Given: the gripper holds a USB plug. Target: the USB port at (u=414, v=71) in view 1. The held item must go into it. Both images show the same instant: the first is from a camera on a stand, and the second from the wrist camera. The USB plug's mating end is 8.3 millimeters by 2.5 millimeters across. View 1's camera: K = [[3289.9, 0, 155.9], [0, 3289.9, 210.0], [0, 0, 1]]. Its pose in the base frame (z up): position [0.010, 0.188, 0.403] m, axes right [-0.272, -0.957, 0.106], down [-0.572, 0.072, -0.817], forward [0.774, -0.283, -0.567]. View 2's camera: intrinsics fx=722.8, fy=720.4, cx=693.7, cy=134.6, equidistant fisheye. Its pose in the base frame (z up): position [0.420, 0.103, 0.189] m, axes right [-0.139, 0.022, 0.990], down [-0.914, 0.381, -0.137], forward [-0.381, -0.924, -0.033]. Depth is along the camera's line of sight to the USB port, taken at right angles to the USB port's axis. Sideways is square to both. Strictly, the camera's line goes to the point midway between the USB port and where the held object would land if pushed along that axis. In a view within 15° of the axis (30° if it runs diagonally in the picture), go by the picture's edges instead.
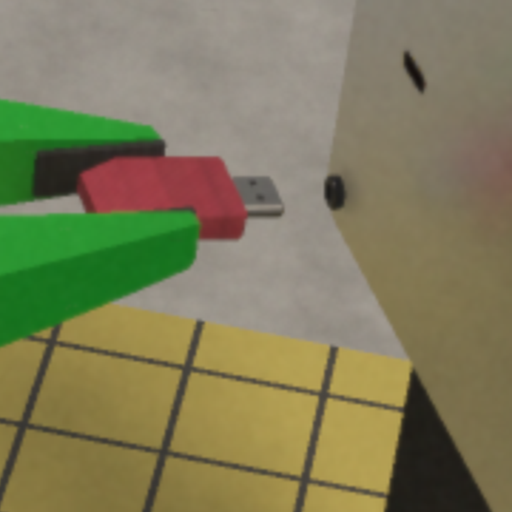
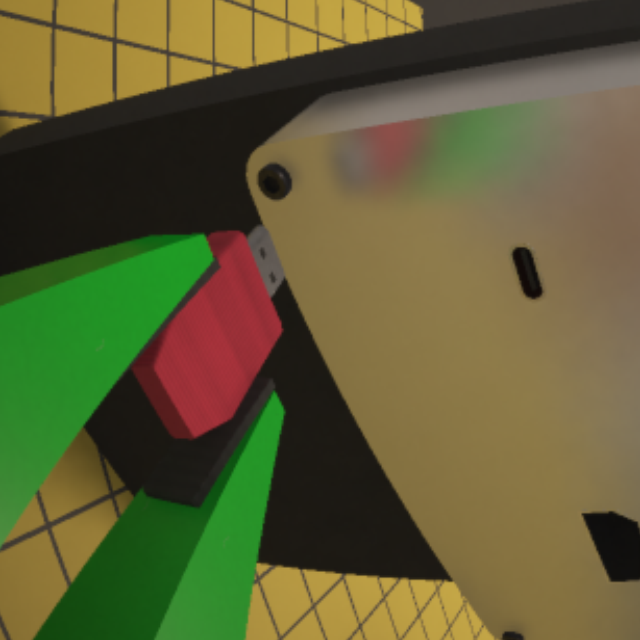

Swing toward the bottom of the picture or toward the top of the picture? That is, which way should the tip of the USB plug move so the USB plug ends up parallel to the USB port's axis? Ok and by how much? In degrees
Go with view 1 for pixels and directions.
3° up

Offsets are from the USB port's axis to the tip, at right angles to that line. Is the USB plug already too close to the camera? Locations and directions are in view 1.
No

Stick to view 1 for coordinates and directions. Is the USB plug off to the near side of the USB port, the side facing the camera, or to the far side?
far

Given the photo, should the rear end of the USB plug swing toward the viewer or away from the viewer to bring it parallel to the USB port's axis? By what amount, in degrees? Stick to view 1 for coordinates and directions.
3° away
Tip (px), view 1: (275, 196)
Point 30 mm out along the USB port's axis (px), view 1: (211, 84)
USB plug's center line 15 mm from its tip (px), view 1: (180, 198)
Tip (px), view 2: (269, 252)
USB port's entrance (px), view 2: (527, 273)
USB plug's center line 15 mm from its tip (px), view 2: (220, 320)
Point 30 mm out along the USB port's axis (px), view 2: (479, 427)
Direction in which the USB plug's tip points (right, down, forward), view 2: [-0.09, -0.38, 0.92]
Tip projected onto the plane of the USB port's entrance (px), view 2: (308, 208)
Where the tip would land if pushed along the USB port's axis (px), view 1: (353, 190)
